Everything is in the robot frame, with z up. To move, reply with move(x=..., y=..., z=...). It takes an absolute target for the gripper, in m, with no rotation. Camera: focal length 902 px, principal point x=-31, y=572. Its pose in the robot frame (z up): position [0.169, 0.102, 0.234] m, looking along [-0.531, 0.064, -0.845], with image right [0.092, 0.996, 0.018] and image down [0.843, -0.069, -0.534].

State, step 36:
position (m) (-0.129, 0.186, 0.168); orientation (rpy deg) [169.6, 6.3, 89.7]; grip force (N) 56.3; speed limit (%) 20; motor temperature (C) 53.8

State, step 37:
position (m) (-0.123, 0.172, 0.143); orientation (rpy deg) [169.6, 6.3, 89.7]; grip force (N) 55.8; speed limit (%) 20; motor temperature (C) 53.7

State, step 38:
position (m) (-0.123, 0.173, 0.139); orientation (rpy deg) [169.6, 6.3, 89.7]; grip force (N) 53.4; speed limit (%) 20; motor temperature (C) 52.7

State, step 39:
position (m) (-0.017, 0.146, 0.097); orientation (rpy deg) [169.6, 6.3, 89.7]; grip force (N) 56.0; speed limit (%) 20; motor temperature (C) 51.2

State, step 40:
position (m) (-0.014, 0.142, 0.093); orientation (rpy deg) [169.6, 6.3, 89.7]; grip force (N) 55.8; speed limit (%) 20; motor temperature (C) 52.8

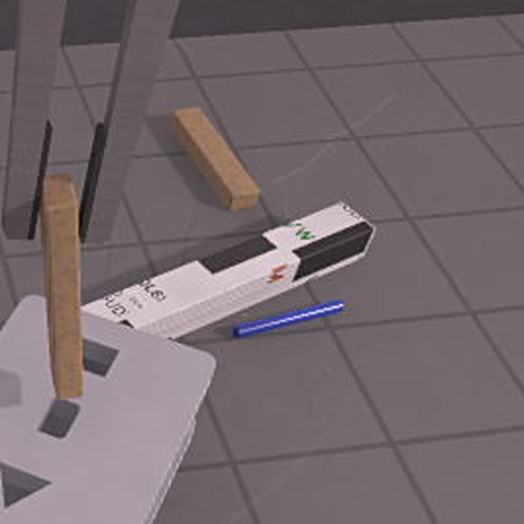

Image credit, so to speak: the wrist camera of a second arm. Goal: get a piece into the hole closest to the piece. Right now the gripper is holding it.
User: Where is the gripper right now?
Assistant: (-0.014, 0.142, 0.093)

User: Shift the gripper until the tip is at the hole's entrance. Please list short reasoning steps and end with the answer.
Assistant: Now at (-0.014, 0.142, 0.093)
Move by (0.005, -0.003, -0.008)
x: -0.014 + 0.005 = -0.009
y: 0.142 - 0.003 = 0.139
z: 0.093 - 0.008 = 0.085
Final answer: move(x=-0.009, y=0.139, z=0.085)

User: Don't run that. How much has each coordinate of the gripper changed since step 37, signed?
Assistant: (0.109, -0.030, -0.050)

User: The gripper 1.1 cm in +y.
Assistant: move(x=-0.014, y=0.153, z=0.093)

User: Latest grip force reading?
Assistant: 55.8 N
